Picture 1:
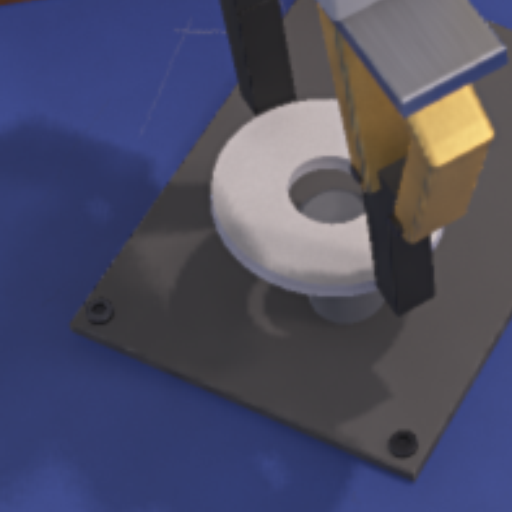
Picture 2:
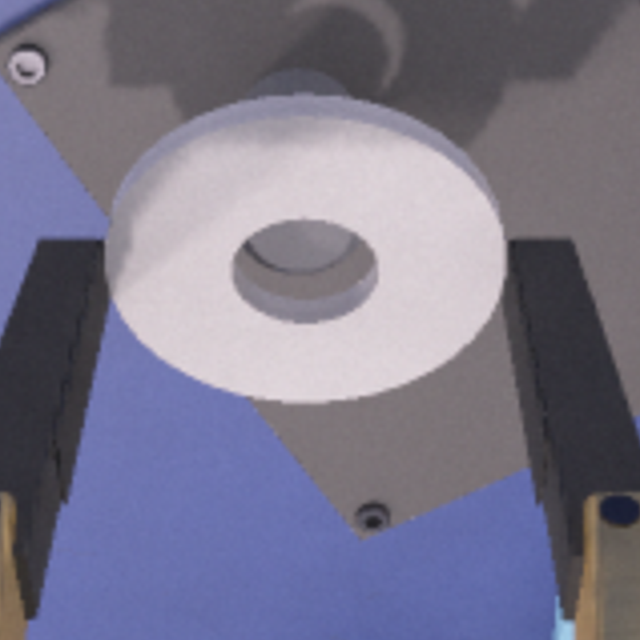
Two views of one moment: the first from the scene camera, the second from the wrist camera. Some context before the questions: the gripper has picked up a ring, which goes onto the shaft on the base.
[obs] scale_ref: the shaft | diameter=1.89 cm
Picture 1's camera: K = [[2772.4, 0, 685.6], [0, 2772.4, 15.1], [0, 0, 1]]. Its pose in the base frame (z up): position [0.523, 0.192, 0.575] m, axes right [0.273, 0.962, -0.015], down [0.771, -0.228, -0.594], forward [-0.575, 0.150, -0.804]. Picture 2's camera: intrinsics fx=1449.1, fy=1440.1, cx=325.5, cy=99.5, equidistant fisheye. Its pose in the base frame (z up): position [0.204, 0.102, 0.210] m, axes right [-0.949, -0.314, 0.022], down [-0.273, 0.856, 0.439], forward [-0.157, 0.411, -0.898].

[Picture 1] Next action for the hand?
Swing the ring's back end 11.3 degrees left and 3.1 degrees towards the camera, pivoting on its leading end. Move the ring 0.8 mm towards the camera. Then slide it straight on.
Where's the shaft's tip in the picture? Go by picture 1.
[332, 218]
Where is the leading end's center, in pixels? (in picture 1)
[329, 202]
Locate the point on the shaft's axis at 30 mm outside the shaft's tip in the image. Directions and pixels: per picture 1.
[316, 145]
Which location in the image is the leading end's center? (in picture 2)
[305, 249]
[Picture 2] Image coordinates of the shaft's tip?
[299, 225]
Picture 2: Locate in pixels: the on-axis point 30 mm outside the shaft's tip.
[301, 353]
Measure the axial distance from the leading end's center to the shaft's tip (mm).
5.5 mm
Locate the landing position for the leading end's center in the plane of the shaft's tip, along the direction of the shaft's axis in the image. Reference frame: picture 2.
[304, 228]
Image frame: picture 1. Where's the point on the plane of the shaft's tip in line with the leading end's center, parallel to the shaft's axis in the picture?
[332, 215]
